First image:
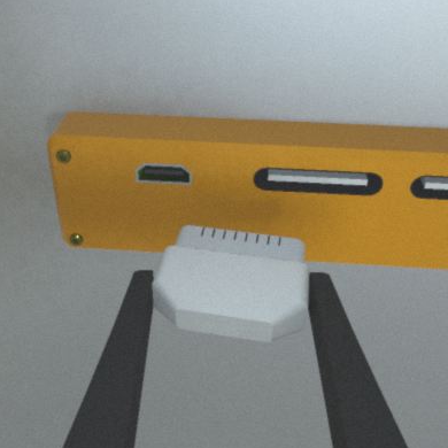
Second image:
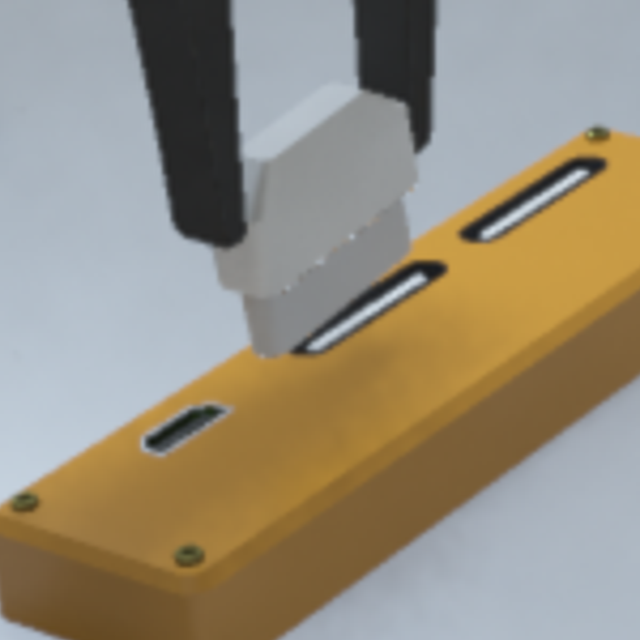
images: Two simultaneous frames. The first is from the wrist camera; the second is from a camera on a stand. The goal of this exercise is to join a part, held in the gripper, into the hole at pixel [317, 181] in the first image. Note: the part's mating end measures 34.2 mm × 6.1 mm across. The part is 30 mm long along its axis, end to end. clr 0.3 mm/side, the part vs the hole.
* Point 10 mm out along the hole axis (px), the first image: (320,203)
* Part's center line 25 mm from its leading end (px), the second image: (305,149)
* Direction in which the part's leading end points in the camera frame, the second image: [0.14, 0.85, 0.51]
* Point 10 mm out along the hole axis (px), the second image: (361,247)
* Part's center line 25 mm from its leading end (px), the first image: (226,310)
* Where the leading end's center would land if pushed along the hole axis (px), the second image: (342,378)

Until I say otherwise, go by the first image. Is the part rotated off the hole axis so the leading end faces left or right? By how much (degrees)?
Right, 6 degrees

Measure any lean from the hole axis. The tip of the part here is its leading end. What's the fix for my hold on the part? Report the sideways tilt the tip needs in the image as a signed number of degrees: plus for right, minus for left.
-6°

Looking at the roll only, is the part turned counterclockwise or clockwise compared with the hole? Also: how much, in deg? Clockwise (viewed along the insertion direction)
0 degrees

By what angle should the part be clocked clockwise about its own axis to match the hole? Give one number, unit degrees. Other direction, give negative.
0
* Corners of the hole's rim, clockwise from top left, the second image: (279,348), (418,258), (452,267), (314,357)
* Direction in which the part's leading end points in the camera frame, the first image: [0.18, -0.49, 0.85]
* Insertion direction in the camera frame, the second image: [0.08, 0.90, 0.44]
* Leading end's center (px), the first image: (241,240)
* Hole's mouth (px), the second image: (367,306)

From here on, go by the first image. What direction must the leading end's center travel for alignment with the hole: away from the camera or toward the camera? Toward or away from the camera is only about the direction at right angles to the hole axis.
Toward

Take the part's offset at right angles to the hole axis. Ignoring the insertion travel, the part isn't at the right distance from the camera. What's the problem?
It's too far from the camera.
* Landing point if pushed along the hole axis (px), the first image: (243,210)
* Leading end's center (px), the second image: (333,299)

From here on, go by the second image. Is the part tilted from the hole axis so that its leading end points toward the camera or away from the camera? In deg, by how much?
Away, 5 degrees
